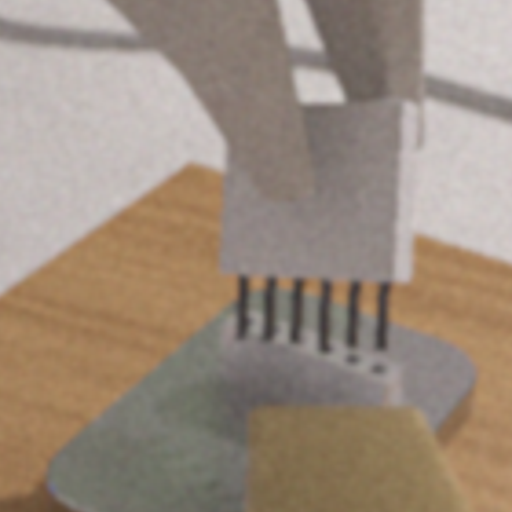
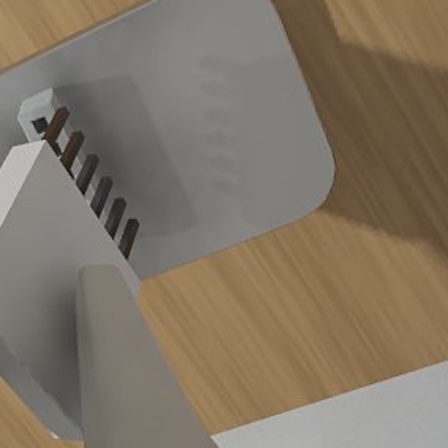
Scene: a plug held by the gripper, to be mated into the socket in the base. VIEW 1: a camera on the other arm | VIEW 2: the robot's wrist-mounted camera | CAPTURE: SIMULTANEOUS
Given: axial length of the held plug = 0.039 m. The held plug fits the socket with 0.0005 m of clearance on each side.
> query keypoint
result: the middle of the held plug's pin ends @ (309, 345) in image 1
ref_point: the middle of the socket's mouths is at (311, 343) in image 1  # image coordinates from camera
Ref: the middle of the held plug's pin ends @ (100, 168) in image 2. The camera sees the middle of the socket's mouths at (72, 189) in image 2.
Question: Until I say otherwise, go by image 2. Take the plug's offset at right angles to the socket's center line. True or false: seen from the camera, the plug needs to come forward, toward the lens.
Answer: False
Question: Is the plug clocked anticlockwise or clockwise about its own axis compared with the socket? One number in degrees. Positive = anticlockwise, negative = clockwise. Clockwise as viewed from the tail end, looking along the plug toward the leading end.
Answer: 0
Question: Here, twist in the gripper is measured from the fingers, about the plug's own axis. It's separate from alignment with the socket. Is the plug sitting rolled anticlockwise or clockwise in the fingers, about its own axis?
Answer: Anticlockwise
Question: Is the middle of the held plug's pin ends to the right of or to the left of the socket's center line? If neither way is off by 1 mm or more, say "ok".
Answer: Right
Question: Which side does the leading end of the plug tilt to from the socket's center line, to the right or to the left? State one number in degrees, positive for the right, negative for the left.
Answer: 20
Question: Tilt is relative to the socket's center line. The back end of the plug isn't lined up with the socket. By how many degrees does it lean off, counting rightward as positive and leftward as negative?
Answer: -20°
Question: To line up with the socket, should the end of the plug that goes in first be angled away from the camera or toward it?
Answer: away
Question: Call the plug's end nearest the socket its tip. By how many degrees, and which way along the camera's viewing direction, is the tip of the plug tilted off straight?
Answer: 26° toward the camera
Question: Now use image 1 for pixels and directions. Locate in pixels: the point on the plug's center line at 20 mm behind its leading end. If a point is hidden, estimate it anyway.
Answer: (315, 221)
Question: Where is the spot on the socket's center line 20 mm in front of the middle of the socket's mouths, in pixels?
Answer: (318, 240)
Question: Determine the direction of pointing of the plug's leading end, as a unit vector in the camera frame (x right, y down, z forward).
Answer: [-0.05, 1.00, 0.03]
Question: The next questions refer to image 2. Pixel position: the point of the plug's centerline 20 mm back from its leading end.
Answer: (61, 262)
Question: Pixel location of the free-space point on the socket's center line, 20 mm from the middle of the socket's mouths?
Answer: (72, 237)
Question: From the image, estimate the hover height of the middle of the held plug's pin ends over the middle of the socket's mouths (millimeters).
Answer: 4
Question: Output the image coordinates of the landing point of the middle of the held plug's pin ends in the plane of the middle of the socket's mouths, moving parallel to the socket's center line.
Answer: (99, 160)
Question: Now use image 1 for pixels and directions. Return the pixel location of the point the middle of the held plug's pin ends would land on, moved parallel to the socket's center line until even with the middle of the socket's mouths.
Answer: (307, 367)
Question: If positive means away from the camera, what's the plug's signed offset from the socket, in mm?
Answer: -7 mm
